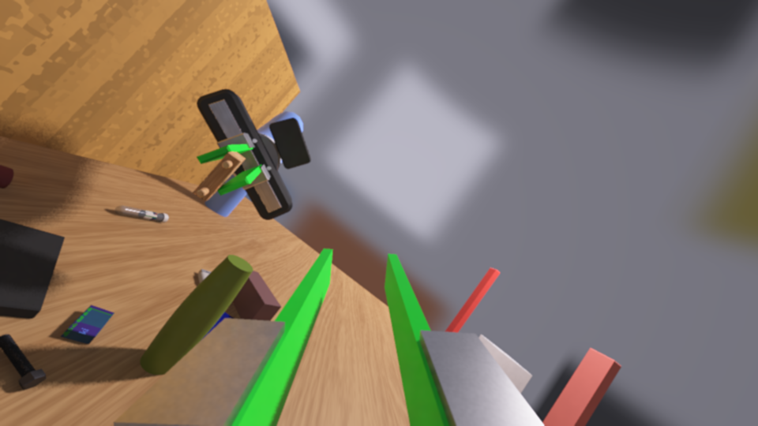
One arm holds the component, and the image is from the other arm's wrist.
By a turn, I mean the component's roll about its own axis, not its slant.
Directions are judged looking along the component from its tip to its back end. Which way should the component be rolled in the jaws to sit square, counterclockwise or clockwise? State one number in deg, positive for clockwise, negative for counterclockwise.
26.2
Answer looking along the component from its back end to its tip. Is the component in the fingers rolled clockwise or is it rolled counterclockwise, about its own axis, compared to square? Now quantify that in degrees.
Clockwise, 26.2°
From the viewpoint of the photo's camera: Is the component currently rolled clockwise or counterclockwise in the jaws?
Counterclockwise
